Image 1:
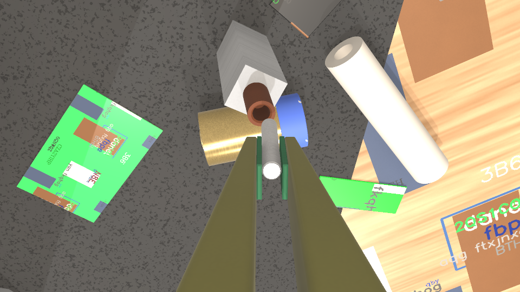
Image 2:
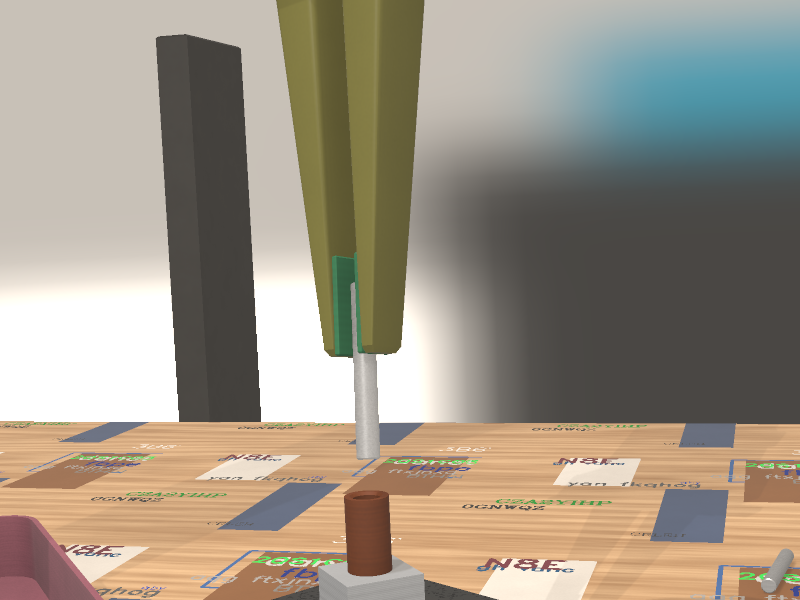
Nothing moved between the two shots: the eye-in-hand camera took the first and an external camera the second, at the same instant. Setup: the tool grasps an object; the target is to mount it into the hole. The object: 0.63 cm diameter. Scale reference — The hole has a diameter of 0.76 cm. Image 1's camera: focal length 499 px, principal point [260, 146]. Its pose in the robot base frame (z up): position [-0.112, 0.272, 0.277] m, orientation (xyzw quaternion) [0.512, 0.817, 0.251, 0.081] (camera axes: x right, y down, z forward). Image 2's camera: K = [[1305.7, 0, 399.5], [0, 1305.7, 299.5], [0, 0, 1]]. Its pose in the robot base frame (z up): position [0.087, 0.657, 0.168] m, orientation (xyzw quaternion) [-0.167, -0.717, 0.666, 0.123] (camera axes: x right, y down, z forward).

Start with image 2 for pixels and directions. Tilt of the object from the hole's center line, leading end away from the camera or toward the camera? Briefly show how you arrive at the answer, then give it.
If it were straight, the object would be seen about 78° from end-on
It's seen about 90° from end-on
Its back end leans 90 - 78 = 12° away from the camera, so its leading end points toward the camera
Answer: Toward
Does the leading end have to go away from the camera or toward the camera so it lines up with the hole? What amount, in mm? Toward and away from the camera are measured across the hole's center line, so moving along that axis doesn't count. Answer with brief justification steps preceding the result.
Image 2: leading end at [368, 459], hole at [366, 495]
Image 1: leading end at [269, 125], hole at [261, 113]
Let g be the gap along the axis, d the offset away from image 2's camera, and s the offset to the right in image 2
s ≈ 1.0 mm
In image 2 it looks 9.4 mm out along the axis: 0.97 g + 0.23 d = 9.4
In image 1 it looks 5.5 mm out along the axis: 0.45 g - 0.8 d - 0.39 s = 5.5
Solving: g = 10.1 mm, d = -1.7 mm
Answer: Away, 1.7 mm
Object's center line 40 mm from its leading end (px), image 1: [271, 162]
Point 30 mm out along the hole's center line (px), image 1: [271, 148]
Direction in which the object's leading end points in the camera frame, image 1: [0.00, -0.35, 0.94]
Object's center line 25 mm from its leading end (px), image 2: [365, 365]
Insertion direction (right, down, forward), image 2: [0.05, 1.00, 0.08]
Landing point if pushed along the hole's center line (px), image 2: [370, 496]
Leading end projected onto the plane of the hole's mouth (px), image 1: [265, 114]
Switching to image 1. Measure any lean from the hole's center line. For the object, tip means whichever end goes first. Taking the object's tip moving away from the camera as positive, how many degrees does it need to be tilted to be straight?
-11°
